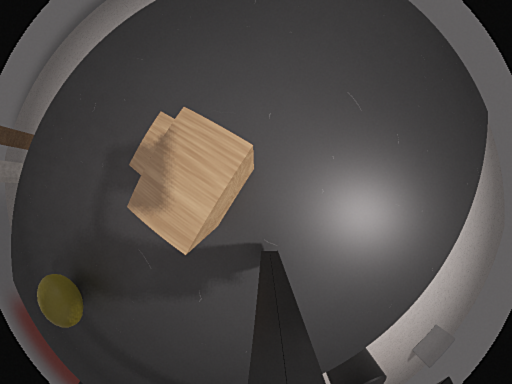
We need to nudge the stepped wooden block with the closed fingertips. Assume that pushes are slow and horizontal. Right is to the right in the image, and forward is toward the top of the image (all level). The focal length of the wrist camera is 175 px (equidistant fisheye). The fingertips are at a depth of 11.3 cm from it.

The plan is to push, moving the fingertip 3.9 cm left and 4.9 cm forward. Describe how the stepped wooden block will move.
It slides along with almost no turn.

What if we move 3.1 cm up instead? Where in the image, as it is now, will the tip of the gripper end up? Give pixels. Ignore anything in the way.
(273, 280)

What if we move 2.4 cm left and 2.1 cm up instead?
(228, 272)

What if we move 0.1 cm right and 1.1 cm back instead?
(270, 272)

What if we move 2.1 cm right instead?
(298, 258)
